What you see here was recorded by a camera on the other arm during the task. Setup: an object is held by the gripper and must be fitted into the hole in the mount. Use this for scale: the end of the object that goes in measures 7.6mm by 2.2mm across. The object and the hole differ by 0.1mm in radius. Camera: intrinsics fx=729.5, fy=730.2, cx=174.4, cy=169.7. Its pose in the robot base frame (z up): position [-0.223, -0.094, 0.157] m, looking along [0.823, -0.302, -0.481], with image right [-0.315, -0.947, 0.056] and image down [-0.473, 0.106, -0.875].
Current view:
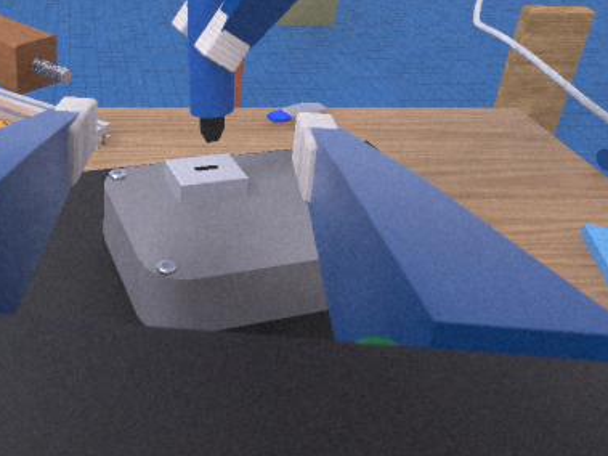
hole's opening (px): (206, 168)
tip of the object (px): (212, 140)
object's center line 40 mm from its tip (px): (211, 9)
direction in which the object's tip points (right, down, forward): [0.03, 0.87, 0.49]
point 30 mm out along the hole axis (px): (214, 76)
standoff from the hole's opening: 10 mm
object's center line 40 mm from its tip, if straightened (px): (224, 9)
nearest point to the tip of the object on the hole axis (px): (208, 137)
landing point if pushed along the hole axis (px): (209, 171)

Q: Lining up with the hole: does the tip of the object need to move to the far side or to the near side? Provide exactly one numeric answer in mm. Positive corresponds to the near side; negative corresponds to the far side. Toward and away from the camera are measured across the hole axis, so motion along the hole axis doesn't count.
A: -2

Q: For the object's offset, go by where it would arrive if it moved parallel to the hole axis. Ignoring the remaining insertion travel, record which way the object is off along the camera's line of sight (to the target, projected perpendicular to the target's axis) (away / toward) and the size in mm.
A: Toward, 2 mm

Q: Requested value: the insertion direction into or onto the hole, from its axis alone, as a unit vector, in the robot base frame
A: [0.00, 0.00, -1.00]

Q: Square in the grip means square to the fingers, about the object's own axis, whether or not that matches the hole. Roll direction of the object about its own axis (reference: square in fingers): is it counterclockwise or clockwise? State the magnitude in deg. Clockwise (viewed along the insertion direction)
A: Can't tell exactly from this view: probably between 8° clockwise and 22° counterclockwise. A closer look or another angle would help.

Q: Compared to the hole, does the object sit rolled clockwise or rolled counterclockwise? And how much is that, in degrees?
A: Can't tell exactly from this view: probably between 6° clockwise and 24° counterclockwise. I'd look again from closer, or from another side.

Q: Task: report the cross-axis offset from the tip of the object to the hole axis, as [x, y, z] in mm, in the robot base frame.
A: [2.2, 0.3, 0.0]

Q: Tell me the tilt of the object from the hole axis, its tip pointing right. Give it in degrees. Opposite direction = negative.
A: +5

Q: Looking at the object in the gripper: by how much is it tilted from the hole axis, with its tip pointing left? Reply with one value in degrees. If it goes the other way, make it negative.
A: -5

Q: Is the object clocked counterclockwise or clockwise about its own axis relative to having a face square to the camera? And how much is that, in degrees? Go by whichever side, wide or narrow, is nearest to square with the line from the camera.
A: Hard to tell from this view: somewhere between 3° counterclockwise and 33° counterclockwise. A closer look or another angle would help.

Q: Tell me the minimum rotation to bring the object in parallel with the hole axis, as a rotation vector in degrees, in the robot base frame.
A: [5, -1, 0]

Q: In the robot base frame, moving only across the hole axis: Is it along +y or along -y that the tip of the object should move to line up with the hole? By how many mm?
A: 0 mm
